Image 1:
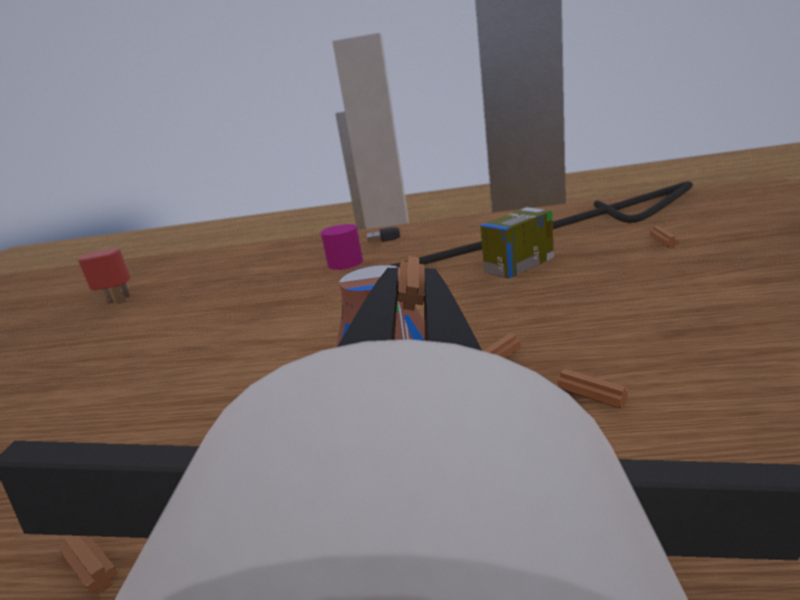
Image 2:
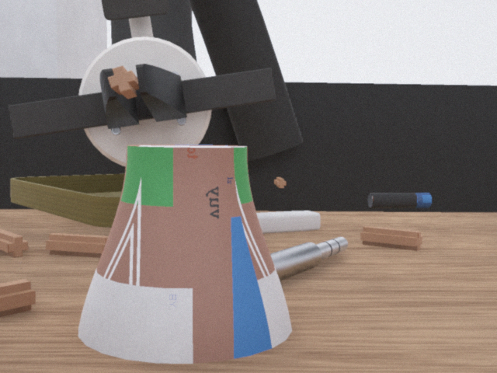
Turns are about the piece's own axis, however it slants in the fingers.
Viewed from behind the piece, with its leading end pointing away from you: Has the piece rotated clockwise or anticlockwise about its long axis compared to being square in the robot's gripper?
clockwise
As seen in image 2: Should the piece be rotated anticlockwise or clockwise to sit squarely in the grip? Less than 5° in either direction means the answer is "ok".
clockwise
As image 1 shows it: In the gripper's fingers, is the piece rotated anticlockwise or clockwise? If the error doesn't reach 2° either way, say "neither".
clockwise
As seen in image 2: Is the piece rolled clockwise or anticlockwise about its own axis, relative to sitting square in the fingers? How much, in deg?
anticlockwise, 9°
